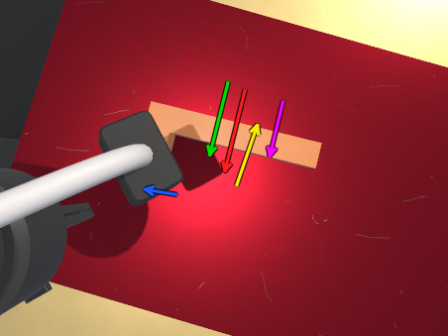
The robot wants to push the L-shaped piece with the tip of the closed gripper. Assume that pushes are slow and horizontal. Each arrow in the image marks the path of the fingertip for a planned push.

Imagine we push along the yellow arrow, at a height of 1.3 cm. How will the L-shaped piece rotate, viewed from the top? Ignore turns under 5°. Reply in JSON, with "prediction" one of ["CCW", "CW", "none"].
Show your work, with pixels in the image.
The push goes from [236, 185] to [257, 125].
In the image, it goes mostly up.
The center of mass is at [212, 142].
The push's line passes right of the center of mass.
Pushing up, right of the center of mass, turns it counterclockwise.
Answer: {"prediction": "CCW"}
